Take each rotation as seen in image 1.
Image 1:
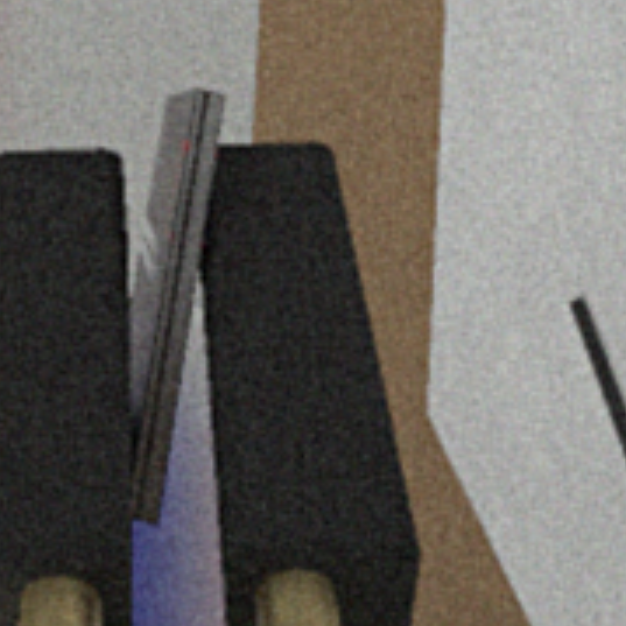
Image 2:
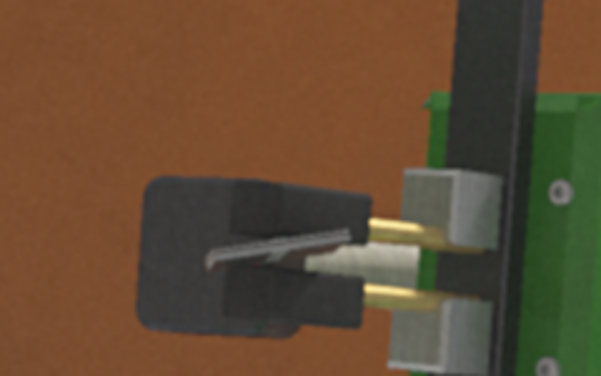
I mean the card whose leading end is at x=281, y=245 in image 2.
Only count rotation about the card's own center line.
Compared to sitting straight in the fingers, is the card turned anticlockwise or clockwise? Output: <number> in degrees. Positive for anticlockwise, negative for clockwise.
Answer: -14

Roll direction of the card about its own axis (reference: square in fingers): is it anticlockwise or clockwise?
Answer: Clockwise
